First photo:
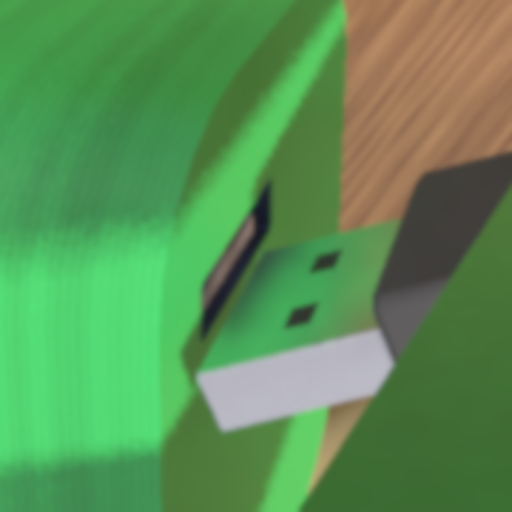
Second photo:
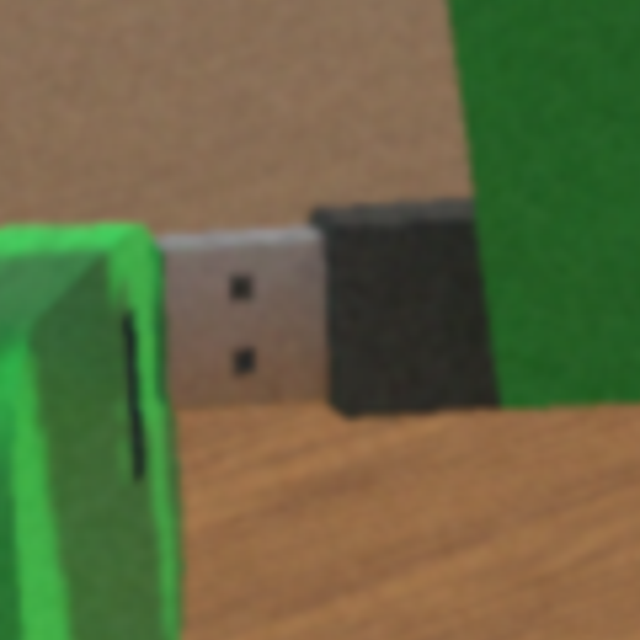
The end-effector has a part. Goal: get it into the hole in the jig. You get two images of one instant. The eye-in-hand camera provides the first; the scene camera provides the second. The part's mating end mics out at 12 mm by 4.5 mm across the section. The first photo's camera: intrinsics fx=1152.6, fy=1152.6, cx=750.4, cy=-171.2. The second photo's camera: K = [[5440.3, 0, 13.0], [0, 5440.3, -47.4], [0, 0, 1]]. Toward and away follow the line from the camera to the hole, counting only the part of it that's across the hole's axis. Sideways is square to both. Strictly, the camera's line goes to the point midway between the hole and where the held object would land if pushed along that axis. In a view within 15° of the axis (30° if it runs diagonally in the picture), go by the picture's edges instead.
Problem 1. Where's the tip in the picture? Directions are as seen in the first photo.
(242, 336)
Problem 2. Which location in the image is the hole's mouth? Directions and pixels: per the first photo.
(238, 254)
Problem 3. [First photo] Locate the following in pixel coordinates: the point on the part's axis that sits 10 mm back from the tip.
(389, 300)
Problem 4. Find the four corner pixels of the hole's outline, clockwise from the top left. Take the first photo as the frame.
(272, 174), (271, 229), (200, 345), (200, 284)
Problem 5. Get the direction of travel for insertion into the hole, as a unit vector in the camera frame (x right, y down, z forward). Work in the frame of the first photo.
[-0.99, -0.12, -0.06]
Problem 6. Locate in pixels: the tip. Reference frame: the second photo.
(157, 324)
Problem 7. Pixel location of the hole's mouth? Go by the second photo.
(134, 395)
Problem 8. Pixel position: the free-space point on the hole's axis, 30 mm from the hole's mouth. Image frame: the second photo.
(550, 386)
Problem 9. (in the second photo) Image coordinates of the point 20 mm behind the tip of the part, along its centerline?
(431, 306)
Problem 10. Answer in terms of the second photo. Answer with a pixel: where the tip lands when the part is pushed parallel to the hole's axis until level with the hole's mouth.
(124, 325)
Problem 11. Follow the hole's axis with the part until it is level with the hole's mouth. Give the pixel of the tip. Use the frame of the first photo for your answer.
(204, 332)
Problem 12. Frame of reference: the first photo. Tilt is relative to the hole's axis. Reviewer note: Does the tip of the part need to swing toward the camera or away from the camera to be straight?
The tip needs to swing 12.8° toward the camera.
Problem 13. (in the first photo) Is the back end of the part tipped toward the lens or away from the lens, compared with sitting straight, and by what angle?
Toward the lens, 12.8°
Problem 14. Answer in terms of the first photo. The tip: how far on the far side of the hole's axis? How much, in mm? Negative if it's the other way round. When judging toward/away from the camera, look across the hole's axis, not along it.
-3
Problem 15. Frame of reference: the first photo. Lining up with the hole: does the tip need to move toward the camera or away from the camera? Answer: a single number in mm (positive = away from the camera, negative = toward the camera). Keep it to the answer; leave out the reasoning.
3
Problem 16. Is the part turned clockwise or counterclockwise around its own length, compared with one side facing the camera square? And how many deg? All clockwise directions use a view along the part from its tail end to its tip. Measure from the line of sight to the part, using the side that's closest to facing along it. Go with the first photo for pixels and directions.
counterclockwise, 34.7 degrees
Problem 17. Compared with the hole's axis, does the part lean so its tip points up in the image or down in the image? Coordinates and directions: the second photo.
down
